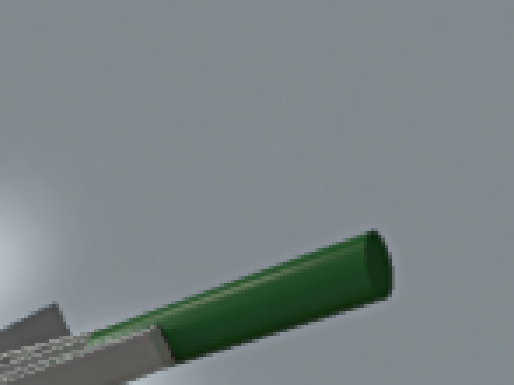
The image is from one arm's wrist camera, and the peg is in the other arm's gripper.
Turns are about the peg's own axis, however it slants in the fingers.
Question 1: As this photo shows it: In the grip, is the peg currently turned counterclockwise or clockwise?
clockwise
